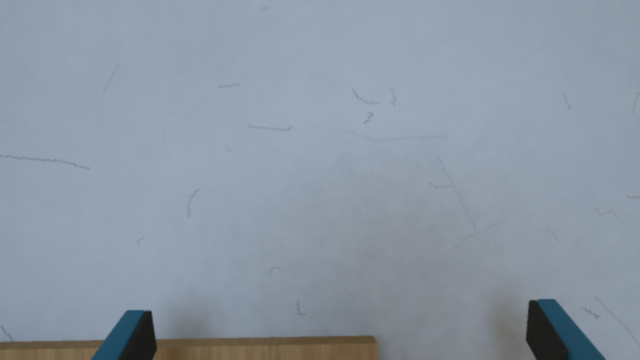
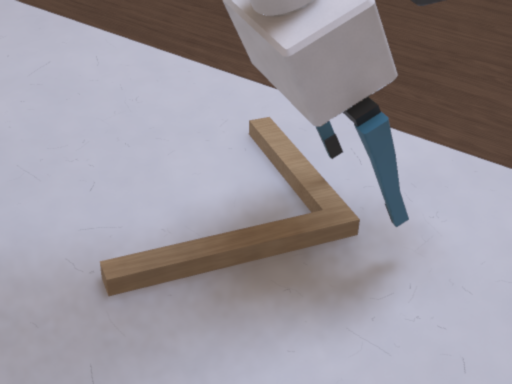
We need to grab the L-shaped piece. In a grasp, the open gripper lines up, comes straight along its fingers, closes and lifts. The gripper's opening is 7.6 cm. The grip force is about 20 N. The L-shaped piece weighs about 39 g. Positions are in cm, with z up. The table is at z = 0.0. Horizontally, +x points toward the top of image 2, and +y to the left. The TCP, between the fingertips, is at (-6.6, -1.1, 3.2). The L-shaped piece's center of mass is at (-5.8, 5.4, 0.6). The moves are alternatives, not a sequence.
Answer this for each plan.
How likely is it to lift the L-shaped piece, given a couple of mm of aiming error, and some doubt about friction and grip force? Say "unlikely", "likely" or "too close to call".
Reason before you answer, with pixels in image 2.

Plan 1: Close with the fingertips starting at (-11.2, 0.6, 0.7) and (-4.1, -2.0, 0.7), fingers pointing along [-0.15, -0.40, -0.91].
Open fingertips: (341, 262) and (370, 196)
Their height above the table: 0.7 cm
Way in: clear.
The fingers overlap it by 0.9 cm from their tips.
They meet a corner or a slope.
That's too steep for friction to hold.
Answer: unlikely

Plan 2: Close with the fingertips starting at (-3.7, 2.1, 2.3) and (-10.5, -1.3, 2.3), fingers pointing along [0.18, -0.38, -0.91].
Open fingertips: (312, 171) and (374, 233)
Their height above the table: 2.3 cm
Way in: clear.
Between the pads: nothing. They close 1.0 cm short of it.
Answer: unlikely

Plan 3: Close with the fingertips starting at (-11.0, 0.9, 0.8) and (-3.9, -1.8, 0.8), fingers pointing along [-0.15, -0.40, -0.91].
Open fingertips: (337, 258) and (366, 192)
Their height above the table: 0.8 cm
Way in: clear.
The fingers overlap it by 0.7 cm from their tips.
They meet a corner or a slope.
That's too steep for friction to hold.
Answer: unlikely

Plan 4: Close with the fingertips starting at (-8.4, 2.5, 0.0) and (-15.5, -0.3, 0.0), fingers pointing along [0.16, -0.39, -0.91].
Open fingertips: (308, 241) and (365, 319)
Their height above the table: 0.0 cm
Way in: a finger hits the L-shaped piece at (292, 227).
Answer: unlikely

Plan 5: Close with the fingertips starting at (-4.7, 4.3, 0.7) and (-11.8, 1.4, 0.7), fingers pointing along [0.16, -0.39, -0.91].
Open fingertips: (279, 198) and (329, 266)
Their height above the table: 0.7 cm
Way in: clear.
The fingers overlap it by 0.8 cm from their tips.
Width at the pads: 1.7 cm
Once gripped, the pads press on it head-on.
Weight: about 39 g
Center of mass: (263, 208)
The pads can hold that.
Answer: likely

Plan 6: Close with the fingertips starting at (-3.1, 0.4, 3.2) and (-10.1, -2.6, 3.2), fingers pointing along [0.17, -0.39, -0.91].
Open fingertips: (337, 156) and (398, 218)
Their height above the table: 3.2 cm
Way in: clear.
Between the pads: nothing. They close 4.1 cm to the side of it.
Answer: unlikely
